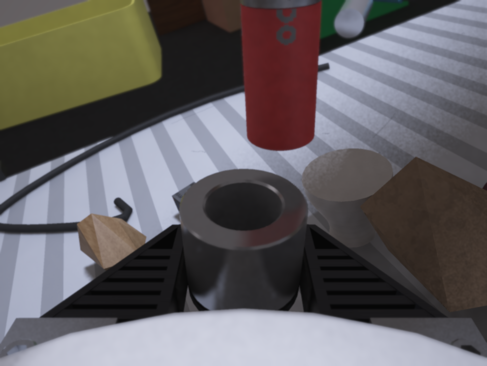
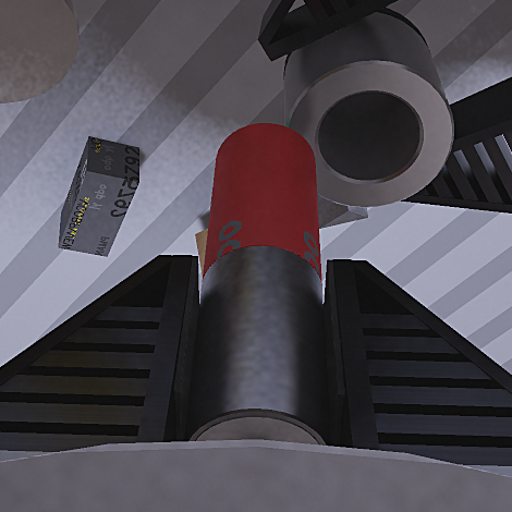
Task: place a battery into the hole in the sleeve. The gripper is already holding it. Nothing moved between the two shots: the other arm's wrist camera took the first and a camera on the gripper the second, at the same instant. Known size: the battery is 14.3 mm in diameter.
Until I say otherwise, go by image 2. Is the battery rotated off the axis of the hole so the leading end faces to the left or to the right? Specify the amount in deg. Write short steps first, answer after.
Leading end at (265, 163)
30 mm back along its center line: (261, 312)
If it were straight, that would be at (262, 301)
The difference has a component of 2.3 px to the left
At about 8.74 px/mm, that's 2.3 / 8.74 = 0.3 mm
Its rear end leans asin(0.3 / 30) = 1° that way, so its leading end points to the right
Final answer: right, 1°
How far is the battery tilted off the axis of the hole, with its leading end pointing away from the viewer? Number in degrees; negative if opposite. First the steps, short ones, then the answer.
If it were straight, the battery would be seen about 31° from end-on
It's seen about 35° from end-on
Its rear end leans 35 - 31 = 4° away from the viewer, so its leading end points toward the viewer
Final answer: -4
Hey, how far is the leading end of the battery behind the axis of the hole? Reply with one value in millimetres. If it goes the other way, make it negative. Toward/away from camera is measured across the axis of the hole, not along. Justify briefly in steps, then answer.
Image 2: leading end at (265, 163), hole at (369, 139)
Image 1: leading end at (280, 135), hole at (243, 202)
Let g be the gap along the axis, d the offset away from image 2's camera, and s the offset to the right in image 2
s ≈ -15.4 mm
In image 2 it looks 0.9 mm out along the axis: 0.5 g + 0.86 d + 0.1 s = 0.9
In image 1 it looks 14.3 mm out along the axis: 0.79 g + 0.25 d - 0.56 s = 14.3
Solving: g = 7.7 mm, d = -1.6 mm
Final answer: -1.6
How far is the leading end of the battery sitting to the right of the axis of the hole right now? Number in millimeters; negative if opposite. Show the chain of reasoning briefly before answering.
Leading end at (265, 163), hole at (369, 139)
Gap along the axis ≈ 7.7 mm
Pushed straight in, it lands at (266, 137)
Its miss has a component of 102.5 px to the left
Scale that way ≈ 6.67 px/mm
Offset = 102.5 / 6.67 = 15.4 mm
Final answer: -15.4
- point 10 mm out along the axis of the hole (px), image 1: (243, 159)
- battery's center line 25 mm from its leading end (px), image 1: (280, 10)
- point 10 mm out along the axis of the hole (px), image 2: (375, 174)
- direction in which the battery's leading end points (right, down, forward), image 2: [0.03, -0.57, 0.82]
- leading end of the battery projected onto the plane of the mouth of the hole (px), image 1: (278, 166)
